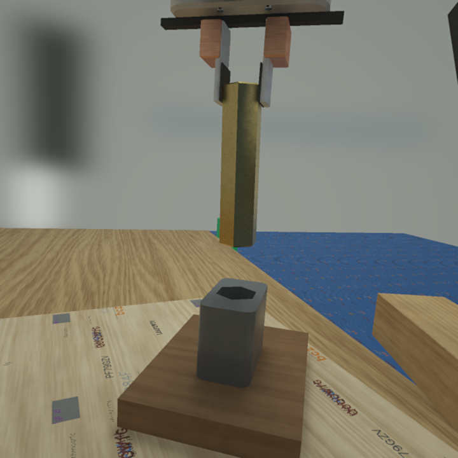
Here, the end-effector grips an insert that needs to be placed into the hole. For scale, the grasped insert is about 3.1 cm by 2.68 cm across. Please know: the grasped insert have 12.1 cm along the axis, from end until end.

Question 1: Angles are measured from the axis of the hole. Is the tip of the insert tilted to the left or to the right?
The tip is tilted to the right.

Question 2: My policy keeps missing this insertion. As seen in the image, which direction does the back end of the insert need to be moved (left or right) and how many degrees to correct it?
Right, 2 degrees

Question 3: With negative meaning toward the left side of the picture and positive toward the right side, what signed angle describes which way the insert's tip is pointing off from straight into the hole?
+2°

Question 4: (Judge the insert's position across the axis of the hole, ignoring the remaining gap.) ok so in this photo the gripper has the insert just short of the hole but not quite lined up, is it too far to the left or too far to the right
too far to the left

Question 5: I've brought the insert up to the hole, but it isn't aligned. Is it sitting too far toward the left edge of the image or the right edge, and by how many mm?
The left edge, 1.7 mm
